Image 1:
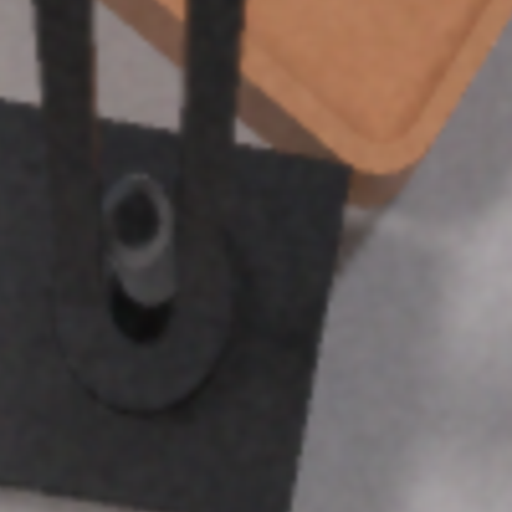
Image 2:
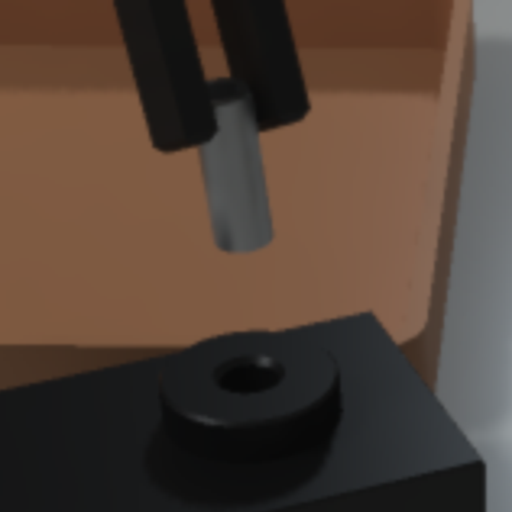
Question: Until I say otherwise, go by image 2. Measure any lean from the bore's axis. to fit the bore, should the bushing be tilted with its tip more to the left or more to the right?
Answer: left
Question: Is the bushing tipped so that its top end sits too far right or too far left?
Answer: left
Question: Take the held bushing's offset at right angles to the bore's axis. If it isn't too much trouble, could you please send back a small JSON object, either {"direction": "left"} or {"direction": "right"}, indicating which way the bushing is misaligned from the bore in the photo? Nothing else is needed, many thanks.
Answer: {"direction": "right"}
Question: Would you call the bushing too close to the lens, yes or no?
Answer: No
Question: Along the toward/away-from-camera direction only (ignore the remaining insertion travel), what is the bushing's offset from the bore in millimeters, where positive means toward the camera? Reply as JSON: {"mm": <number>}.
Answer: {"mm": -1.3}
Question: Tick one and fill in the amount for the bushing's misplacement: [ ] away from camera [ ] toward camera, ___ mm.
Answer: Away from camera, 1.3 mm
